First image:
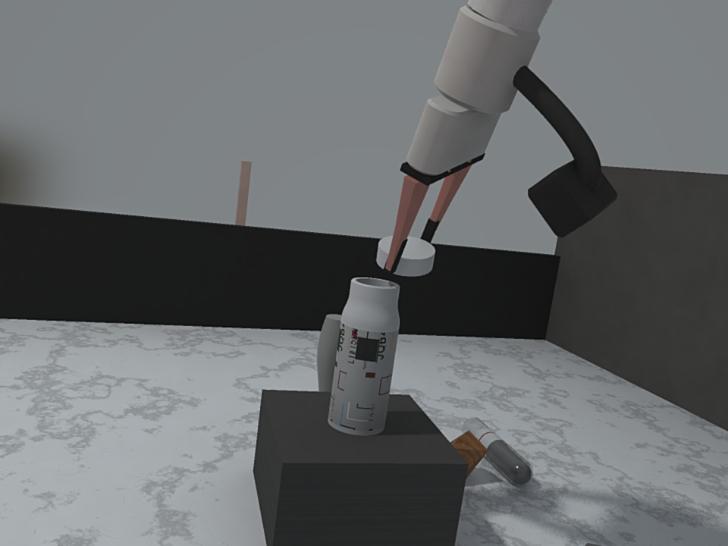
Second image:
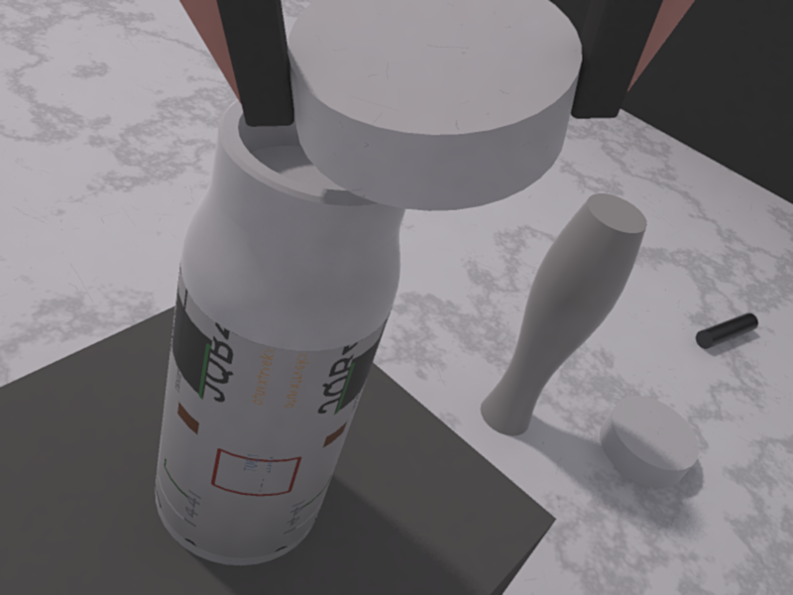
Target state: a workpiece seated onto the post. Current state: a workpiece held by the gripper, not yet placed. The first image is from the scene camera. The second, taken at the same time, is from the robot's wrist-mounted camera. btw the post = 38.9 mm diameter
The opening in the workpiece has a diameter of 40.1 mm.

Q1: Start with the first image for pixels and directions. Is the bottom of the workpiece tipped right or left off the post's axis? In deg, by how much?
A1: 0°
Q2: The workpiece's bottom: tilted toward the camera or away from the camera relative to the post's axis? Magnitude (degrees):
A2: Away, 17°
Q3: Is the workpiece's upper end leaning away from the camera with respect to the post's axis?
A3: No
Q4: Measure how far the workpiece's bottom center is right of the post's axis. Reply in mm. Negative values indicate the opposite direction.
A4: 20.4
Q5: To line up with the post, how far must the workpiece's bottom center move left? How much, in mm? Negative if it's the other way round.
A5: 20.4
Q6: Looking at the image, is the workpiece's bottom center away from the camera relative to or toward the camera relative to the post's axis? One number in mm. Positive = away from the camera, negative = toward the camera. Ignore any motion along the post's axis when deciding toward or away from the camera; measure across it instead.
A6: 6.6
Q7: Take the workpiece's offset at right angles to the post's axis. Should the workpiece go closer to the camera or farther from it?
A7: Closer
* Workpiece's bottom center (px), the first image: (404, 263)
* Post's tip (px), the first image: (375, 282)
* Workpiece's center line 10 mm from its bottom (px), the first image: (406, 252)
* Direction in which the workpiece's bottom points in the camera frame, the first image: [-0.11, 0.89, 0.45]
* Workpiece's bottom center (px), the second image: (430, 118)
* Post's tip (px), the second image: (322, 139)
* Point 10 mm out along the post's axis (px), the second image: (333, 93)
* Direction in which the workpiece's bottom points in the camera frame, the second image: [-0.01, 0.64, 0.77]
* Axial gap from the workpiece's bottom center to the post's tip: 17.2 mm
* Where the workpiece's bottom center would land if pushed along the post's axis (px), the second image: (403, 200)
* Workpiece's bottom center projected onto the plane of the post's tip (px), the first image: (401, 284)
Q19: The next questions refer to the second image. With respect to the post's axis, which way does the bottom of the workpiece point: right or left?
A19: Right
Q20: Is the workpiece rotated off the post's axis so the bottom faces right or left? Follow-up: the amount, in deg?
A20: Right, 13°
